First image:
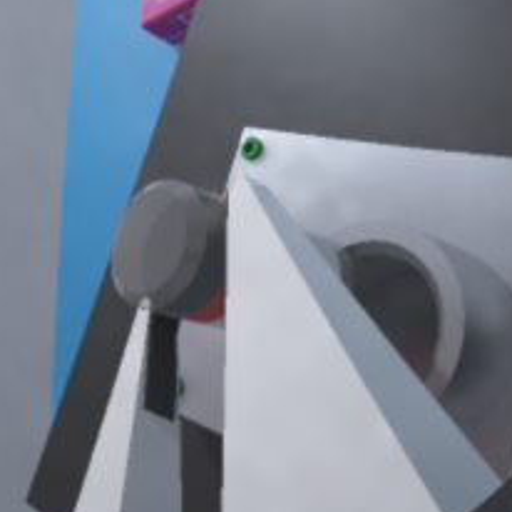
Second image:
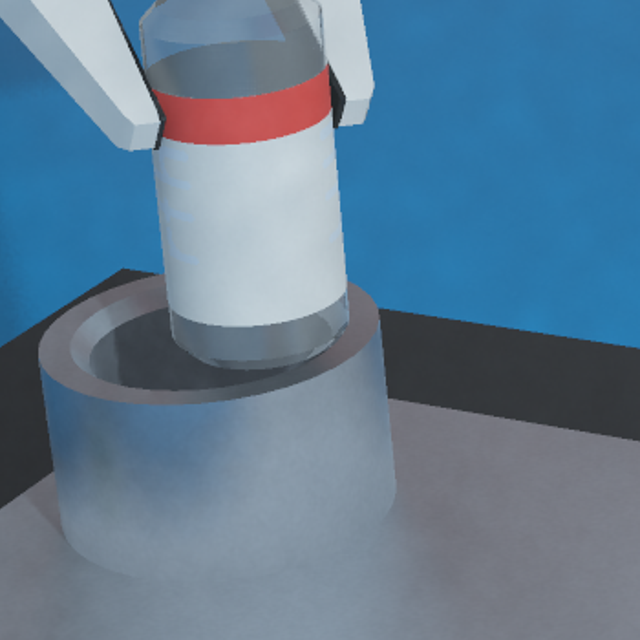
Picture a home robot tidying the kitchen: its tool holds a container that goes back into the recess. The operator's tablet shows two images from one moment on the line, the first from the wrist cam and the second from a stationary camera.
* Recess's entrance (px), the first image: (360, 330)
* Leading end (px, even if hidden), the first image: (313, 291)
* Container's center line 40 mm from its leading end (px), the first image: (152, 242)
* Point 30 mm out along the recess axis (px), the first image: (250, 300)
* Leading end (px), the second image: (262, 340)
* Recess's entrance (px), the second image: (208, 331)
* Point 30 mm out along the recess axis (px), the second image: (180, 92)
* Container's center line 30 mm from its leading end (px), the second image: (238, 93)
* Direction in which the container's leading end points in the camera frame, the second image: [0.08, 0.94, 0.33]
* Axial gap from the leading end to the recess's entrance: 2.4 mm
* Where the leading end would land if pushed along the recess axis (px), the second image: (264, 359)
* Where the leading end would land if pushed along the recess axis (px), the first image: (321, 293)
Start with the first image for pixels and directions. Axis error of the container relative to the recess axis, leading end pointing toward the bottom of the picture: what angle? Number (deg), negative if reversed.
-1.0
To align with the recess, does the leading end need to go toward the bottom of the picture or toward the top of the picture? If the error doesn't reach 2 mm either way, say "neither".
Down
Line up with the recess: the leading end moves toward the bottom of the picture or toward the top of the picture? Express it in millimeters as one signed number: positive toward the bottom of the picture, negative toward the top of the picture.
+4.5
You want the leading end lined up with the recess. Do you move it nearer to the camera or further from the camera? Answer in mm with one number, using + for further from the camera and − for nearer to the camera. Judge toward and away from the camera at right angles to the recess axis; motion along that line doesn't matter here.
-10.8
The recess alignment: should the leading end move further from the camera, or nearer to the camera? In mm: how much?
Nearer, 10.8 mm
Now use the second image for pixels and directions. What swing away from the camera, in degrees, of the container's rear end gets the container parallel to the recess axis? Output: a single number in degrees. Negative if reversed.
-0.6
